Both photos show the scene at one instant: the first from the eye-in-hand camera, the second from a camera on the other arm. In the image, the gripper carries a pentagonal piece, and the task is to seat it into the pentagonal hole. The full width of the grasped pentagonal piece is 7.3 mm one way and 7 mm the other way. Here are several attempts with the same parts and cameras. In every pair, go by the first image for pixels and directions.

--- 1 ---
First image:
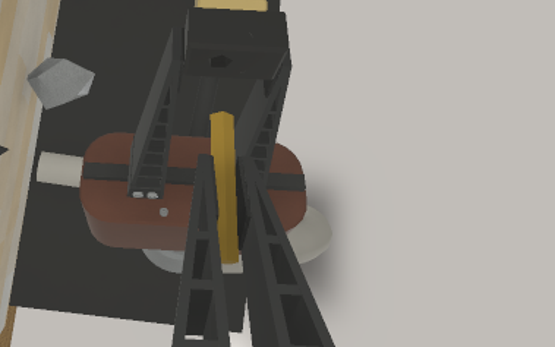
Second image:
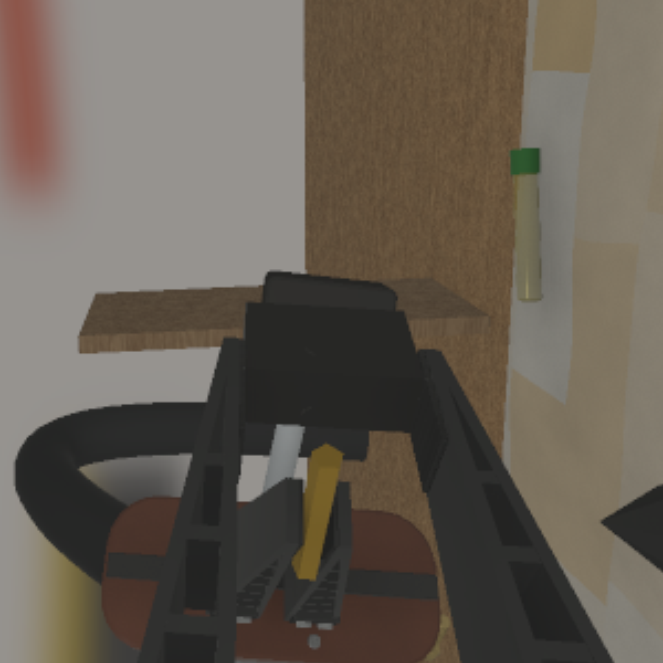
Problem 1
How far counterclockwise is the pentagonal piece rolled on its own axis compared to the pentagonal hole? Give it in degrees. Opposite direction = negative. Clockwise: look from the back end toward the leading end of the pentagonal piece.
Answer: 0.0
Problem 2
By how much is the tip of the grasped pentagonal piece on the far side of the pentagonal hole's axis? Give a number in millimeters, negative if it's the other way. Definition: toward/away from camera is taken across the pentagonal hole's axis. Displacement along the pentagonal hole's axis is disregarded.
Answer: 0.0
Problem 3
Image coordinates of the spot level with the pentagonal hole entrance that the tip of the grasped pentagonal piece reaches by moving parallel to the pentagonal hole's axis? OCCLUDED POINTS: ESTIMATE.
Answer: [220, 61]
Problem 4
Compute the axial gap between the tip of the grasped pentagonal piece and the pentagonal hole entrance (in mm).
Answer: 20.6 mm

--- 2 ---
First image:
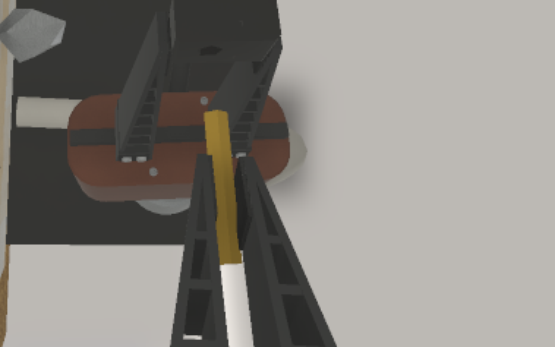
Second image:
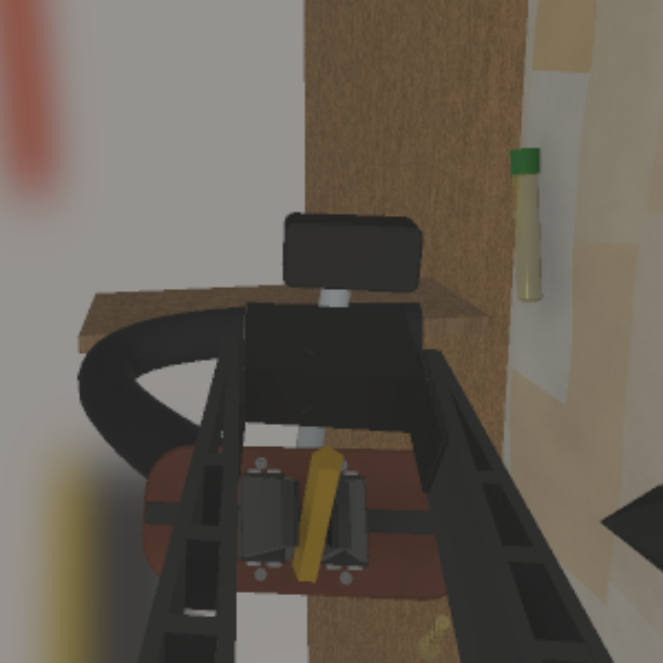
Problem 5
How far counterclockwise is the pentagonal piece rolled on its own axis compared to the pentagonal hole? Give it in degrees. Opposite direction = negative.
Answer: 0.0
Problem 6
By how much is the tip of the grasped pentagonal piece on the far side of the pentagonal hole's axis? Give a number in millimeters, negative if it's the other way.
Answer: 0.3
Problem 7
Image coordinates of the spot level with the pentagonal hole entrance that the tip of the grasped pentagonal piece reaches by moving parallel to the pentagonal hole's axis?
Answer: [209, 51]
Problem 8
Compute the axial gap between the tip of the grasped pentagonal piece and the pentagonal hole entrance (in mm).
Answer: 21.1 mm

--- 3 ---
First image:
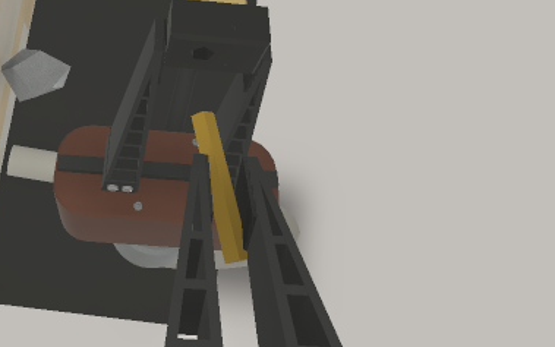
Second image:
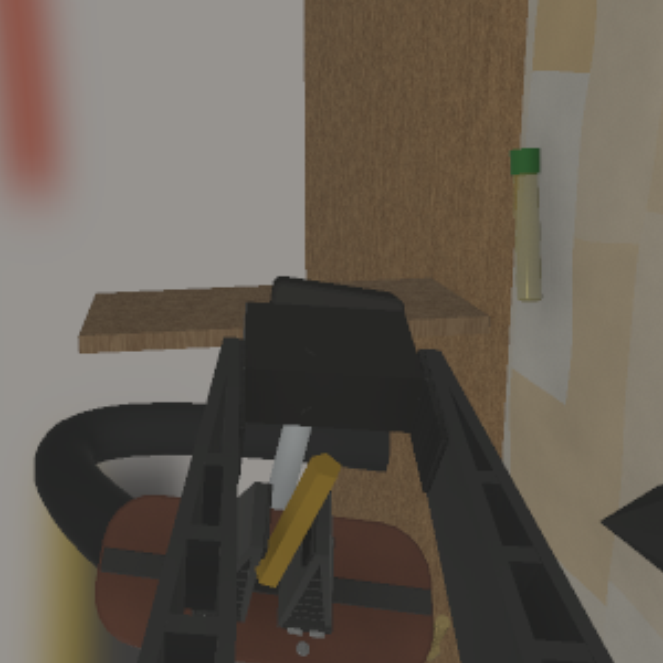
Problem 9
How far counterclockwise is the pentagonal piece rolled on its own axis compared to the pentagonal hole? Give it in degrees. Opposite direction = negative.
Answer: 3.8
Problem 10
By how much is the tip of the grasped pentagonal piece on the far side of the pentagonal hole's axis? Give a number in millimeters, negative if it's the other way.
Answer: 0.4
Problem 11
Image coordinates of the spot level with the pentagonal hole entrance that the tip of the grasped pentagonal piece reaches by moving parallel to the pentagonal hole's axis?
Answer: [201, 54]
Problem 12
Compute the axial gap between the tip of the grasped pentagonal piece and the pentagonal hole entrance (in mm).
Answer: 23.3 mm

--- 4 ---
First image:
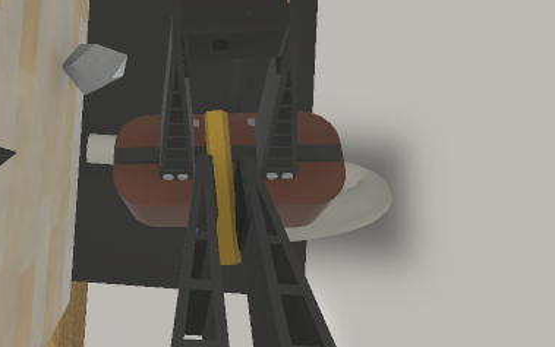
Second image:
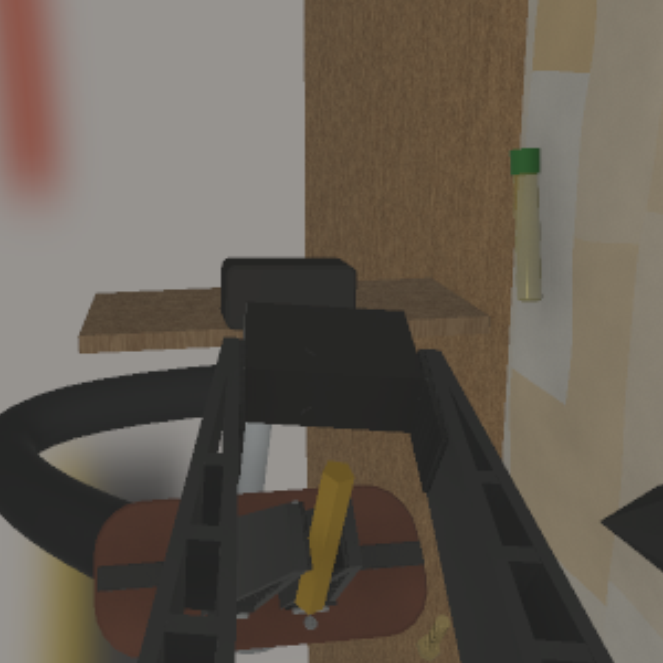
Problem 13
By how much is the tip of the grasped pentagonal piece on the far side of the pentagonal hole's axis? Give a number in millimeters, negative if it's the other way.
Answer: 1.5
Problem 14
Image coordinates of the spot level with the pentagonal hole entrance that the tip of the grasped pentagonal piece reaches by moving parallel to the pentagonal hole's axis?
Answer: [212, 47]
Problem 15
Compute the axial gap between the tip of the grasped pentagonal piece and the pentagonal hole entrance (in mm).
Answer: 23.6 mm

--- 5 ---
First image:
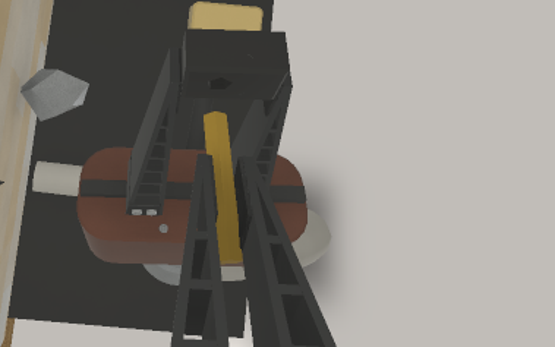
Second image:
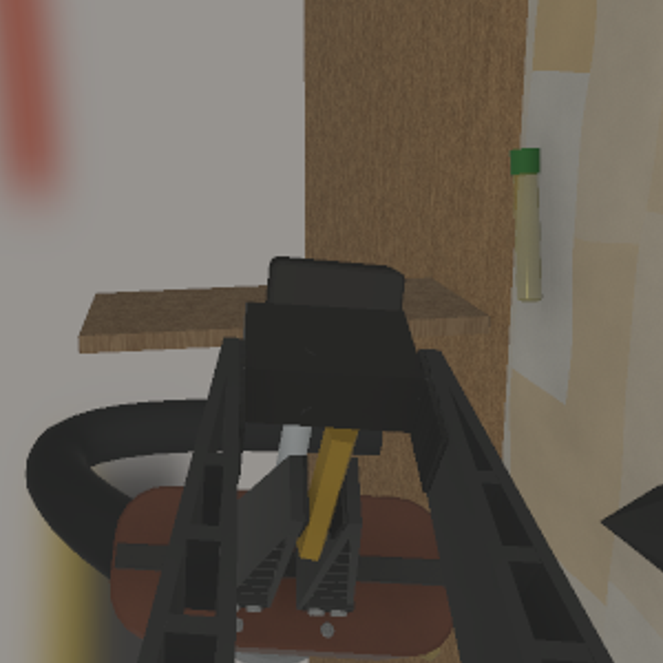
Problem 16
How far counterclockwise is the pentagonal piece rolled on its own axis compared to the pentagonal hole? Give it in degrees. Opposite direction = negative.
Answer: 6.8
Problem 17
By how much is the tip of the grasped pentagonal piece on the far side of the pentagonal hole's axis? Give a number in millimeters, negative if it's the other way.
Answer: -0.4
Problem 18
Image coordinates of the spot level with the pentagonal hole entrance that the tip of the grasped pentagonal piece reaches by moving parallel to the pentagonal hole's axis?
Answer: [213, 83]
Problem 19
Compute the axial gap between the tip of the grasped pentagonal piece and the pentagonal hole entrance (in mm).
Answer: 12.0 mm

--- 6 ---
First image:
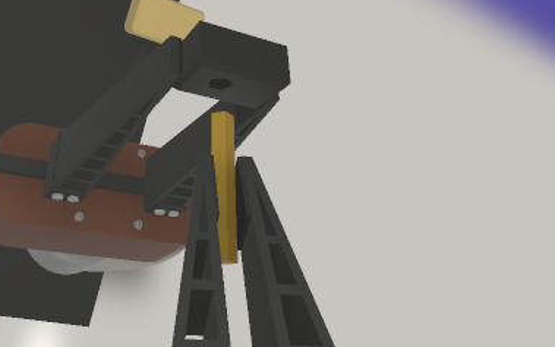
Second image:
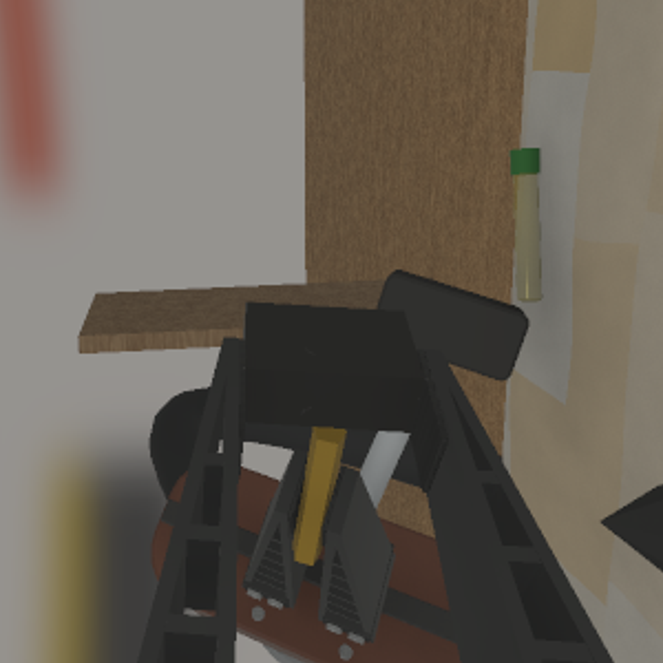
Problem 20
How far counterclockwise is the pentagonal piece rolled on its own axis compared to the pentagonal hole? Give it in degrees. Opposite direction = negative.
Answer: 13.3
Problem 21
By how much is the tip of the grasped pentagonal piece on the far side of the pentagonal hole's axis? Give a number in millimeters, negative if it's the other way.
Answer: 1.9
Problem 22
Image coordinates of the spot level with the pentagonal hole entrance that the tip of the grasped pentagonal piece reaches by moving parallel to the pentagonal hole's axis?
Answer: [220, 86]
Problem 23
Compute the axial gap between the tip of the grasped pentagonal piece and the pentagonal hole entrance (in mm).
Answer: 10.6 mm
